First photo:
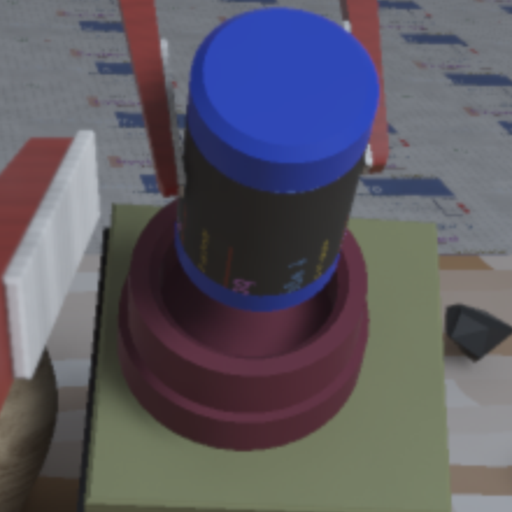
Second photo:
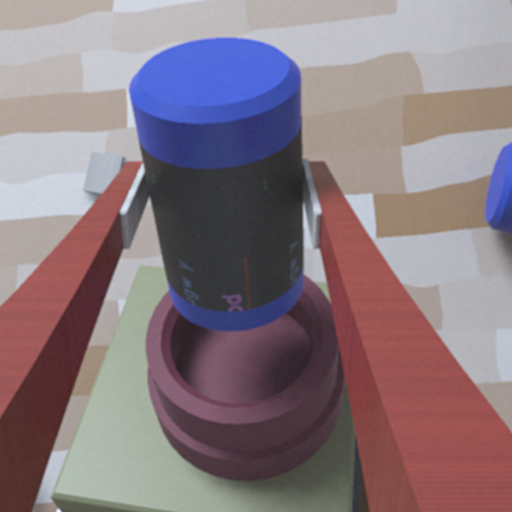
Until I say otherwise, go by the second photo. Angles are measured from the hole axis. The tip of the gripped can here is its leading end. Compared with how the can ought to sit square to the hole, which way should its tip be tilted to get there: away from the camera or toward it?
Away from the camera

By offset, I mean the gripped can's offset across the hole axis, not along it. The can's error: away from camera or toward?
Away from the camera.

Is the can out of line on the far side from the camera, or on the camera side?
On the far side from the camera, 3.0 mm.
